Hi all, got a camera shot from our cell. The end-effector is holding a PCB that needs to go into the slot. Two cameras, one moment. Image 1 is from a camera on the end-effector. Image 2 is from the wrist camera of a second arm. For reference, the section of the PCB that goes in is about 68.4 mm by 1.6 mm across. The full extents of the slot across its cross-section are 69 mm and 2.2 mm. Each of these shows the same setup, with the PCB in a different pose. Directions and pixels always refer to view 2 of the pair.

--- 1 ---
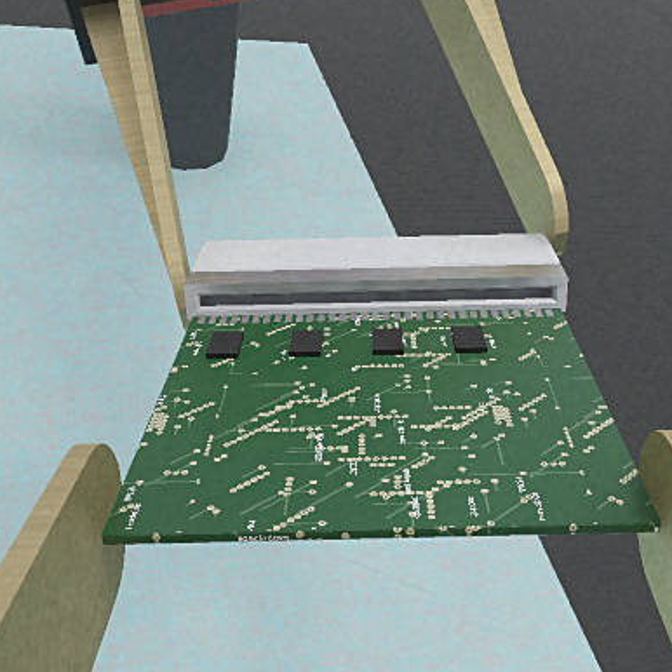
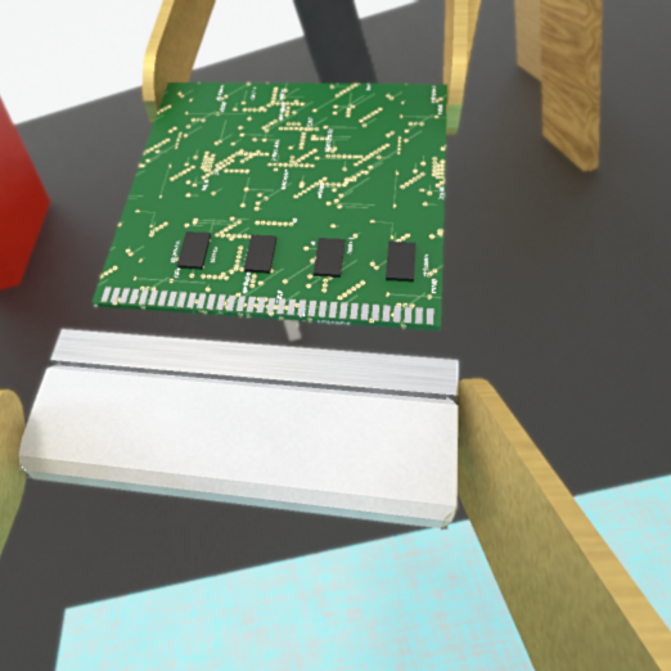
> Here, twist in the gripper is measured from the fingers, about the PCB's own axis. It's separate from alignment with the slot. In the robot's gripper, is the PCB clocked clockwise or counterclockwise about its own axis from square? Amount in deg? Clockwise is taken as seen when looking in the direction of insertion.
0°
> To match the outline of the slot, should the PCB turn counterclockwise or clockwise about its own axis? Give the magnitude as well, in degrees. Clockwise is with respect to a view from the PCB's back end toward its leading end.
0°
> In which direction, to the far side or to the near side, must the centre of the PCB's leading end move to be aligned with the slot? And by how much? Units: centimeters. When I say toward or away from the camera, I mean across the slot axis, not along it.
0.0 cm
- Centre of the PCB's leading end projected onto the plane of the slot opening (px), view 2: [251, 354]

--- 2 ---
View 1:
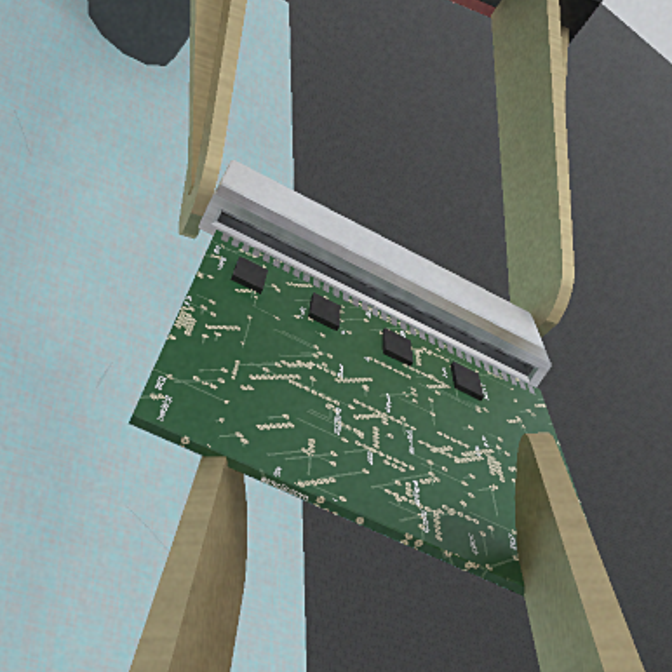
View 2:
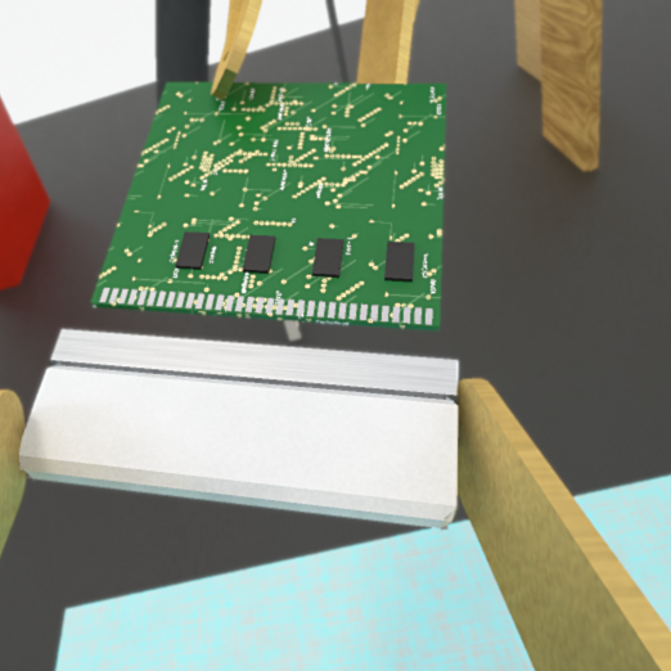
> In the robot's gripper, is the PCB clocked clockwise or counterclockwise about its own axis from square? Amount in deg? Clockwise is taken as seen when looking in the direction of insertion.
Clockwise, 29°
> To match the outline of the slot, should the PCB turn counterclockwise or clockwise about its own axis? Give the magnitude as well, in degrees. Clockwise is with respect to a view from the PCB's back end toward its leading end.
0°
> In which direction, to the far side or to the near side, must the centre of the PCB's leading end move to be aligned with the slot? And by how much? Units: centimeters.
0.0 cm
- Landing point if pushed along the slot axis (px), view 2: [250, 354]

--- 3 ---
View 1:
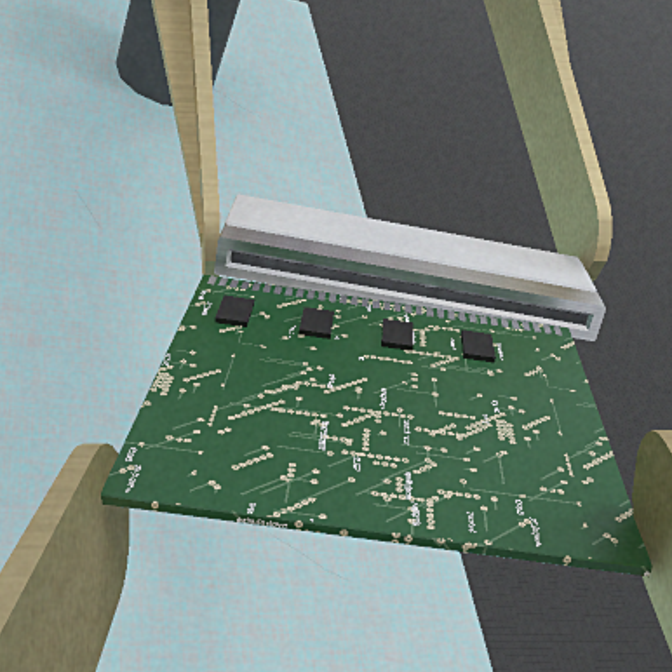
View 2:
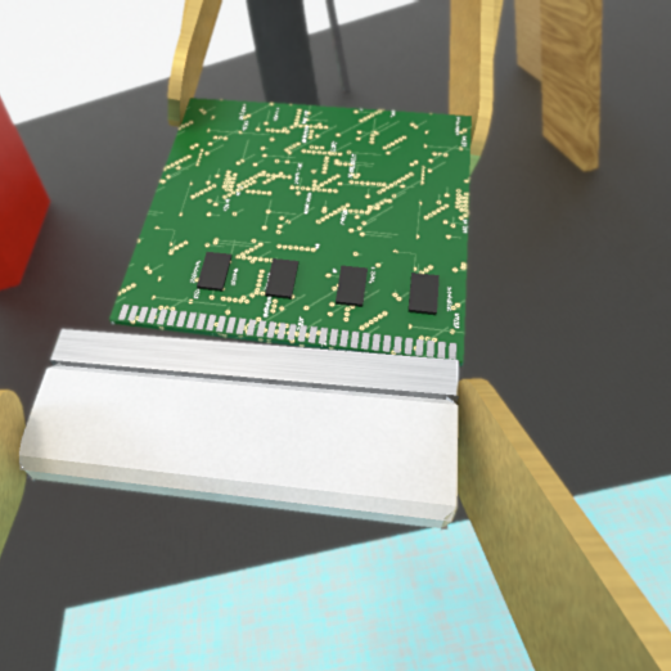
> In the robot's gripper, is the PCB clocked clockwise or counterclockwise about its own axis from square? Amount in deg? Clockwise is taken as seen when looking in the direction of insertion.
Clockwise, 10°
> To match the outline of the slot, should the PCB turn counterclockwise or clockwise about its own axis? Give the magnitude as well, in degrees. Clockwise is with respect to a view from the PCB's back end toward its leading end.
Clockwise, 2°
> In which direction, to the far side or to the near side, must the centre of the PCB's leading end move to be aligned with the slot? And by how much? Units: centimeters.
Near side, 0.1 cm
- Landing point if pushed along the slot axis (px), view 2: [275, 362]

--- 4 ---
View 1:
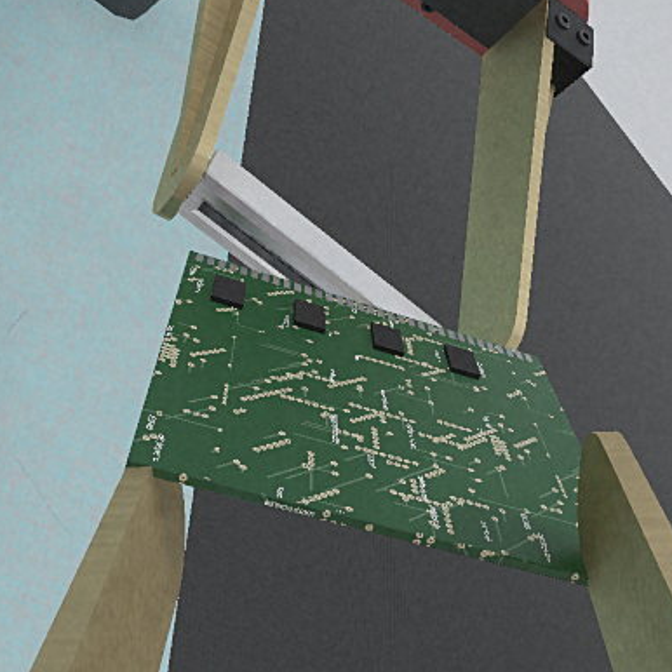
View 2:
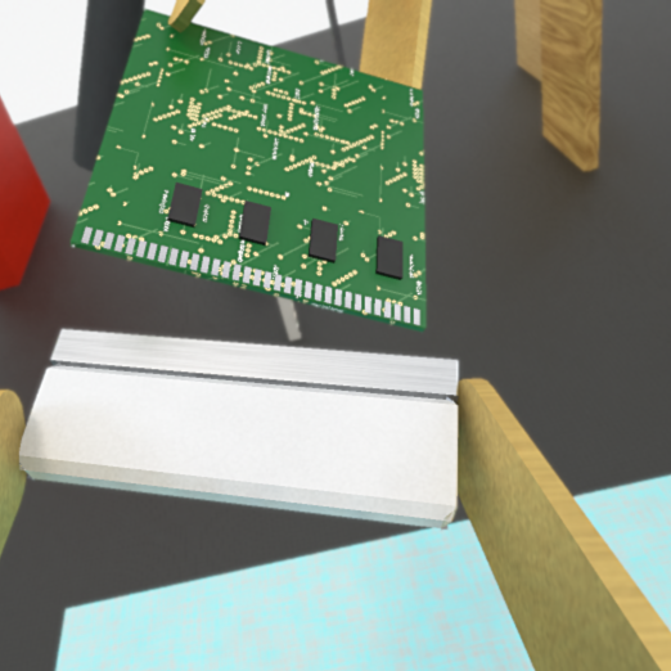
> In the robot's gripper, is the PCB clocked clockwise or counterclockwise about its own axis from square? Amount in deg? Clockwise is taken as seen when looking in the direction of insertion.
Clockwise, 21°
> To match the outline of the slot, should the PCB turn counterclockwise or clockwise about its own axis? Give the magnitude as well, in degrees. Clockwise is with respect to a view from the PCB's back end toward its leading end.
Clockwise, 21°
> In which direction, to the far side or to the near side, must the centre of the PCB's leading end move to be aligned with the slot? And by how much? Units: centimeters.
Far side, 0.7 cm
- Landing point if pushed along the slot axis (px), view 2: [245, 332]

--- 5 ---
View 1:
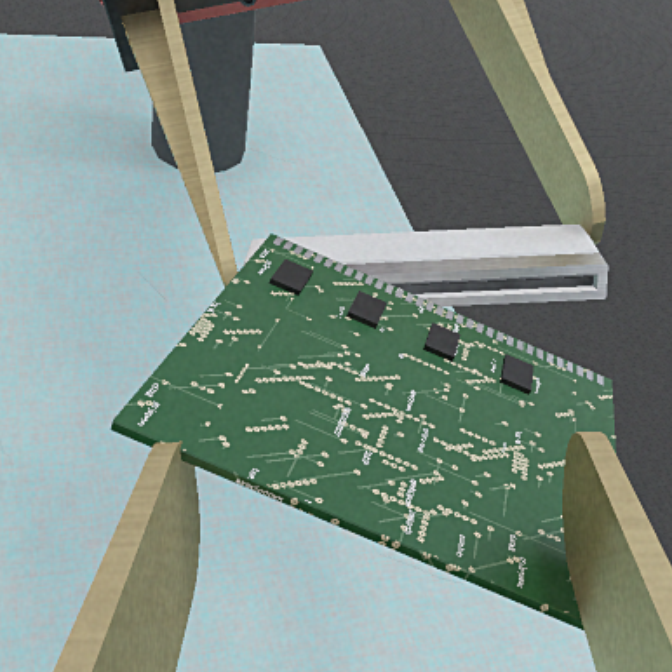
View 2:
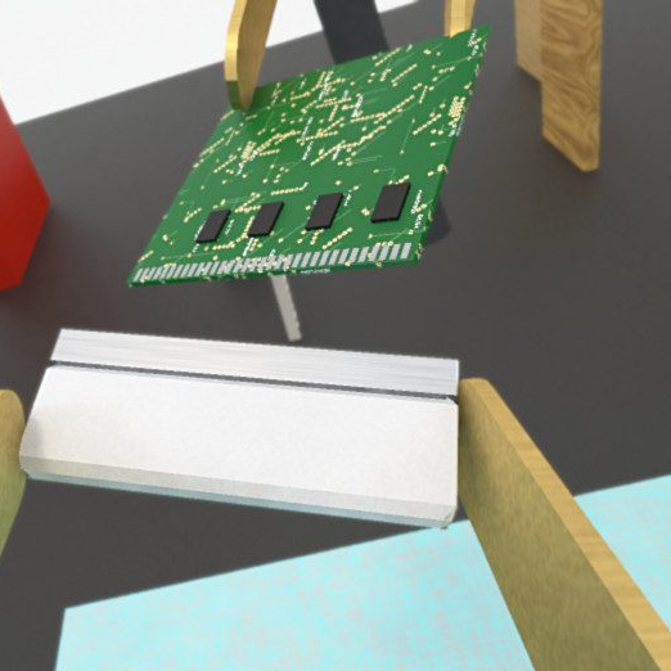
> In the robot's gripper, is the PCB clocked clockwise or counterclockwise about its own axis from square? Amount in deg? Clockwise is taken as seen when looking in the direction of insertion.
Clockwise, 22°
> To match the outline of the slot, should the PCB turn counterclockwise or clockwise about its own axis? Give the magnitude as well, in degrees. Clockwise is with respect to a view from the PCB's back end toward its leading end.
Counterclockwise, 23°
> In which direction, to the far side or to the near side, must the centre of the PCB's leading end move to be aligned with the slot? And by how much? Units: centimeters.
Far side, 0.2 cm
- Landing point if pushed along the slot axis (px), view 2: [236, 346]
